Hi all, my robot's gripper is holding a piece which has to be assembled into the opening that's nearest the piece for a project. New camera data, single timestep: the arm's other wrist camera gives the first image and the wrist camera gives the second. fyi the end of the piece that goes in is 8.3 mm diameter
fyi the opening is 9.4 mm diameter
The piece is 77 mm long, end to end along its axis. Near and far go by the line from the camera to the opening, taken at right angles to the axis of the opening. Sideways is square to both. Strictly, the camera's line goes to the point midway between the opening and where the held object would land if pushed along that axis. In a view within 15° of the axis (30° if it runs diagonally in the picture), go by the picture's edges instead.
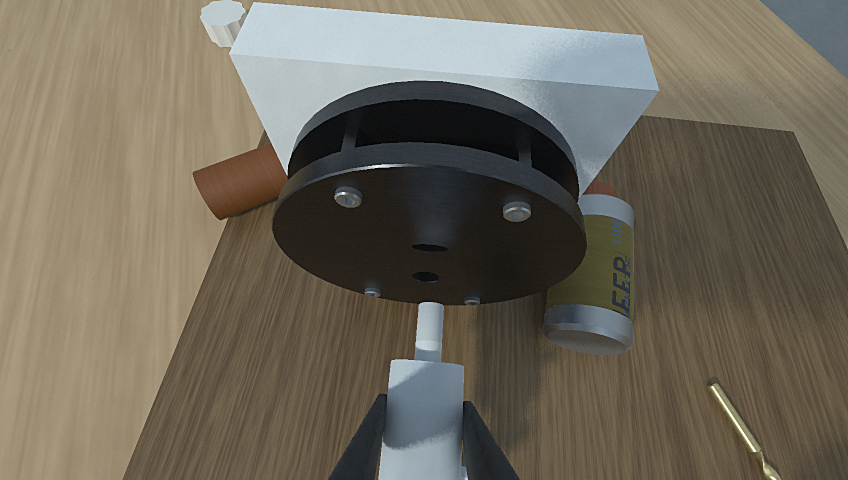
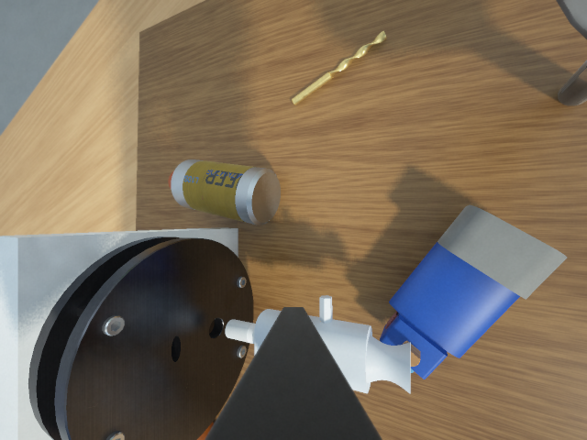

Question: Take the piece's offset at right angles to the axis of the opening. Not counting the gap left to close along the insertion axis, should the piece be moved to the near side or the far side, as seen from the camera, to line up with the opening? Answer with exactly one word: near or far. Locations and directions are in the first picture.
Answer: far
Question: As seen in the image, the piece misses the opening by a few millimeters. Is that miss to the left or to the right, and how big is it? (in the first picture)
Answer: To the right, 2.4 mm
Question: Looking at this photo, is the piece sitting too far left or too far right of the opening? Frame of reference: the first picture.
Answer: It's sitting too far right.
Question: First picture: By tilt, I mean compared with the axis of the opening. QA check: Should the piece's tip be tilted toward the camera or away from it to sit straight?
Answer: The tip should be tilted 2° away from the camera.
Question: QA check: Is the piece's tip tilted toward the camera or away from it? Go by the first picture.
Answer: The tip is tilted 2° toward the camera.
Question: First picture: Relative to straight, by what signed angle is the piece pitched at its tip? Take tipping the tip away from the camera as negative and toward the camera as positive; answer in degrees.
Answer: +2°
